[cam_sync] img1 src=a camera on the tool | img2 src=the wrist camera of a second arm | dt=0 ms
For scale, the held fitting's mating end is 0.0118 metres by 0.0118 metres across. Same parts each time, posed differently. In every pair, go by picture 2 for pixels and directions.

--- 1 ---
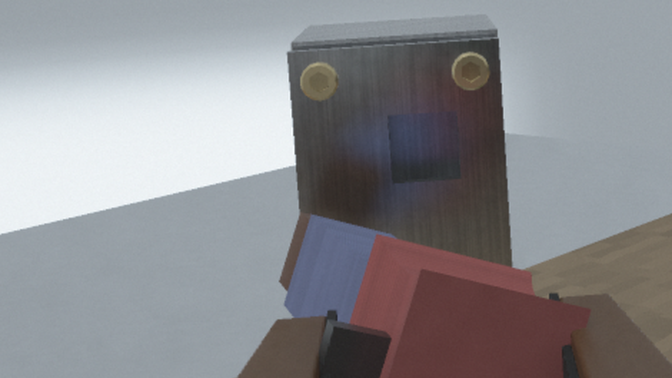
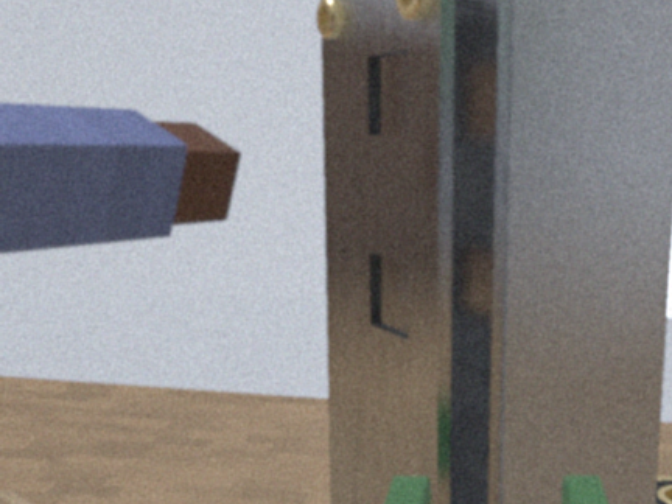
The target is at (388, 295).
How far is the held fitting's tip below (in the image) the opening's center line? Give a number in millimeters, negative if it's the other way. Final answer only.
-21.7
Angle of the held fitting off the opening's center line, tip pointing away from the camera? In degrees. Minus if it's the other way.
18
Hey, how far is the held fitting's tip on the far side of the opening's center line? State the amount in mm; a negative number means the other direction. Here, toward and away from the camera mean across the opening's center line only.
15.0
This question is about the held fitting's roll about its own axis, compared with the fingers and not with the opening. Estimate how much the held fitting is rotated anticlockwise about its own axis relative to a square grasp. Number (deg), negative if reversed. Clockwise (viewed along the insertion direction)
-22
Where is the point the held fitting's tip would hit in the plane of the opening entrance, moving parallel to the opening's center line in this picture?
(337, 170)

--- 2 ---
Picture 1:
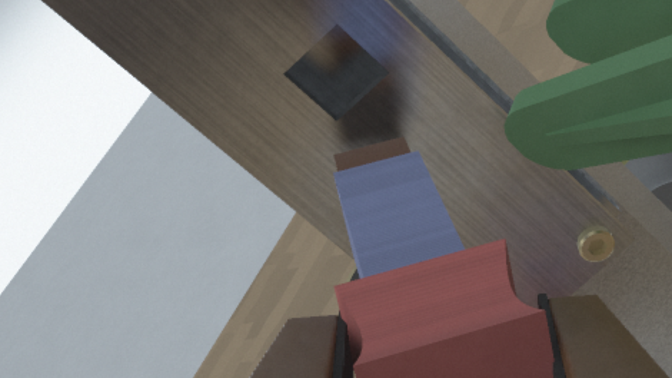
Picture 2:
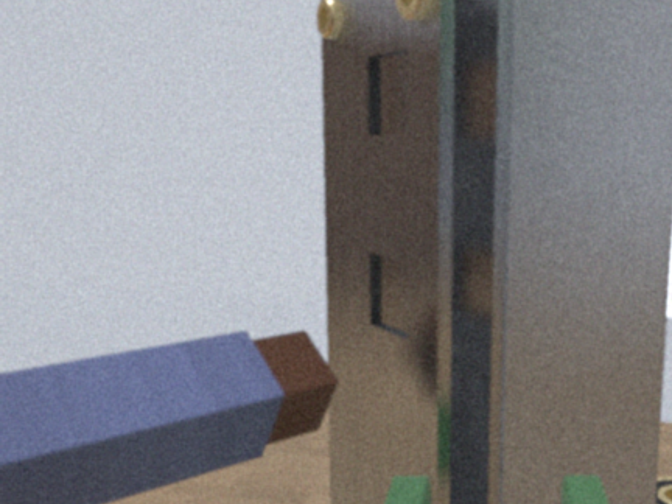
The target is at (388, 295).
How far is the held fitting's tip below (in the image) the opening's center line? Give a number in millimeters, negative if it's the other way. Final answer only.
11.8
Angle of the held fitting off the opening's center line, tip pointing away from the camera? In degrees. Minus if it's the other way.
6
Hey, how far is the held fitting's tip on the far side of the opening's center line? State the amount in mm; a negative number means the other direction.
9.4
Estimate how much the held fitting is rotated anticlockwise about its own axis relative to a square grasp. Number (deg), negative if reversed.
7
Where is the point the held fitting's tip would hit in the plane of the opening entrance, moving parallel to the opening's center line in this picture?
(372, 368)
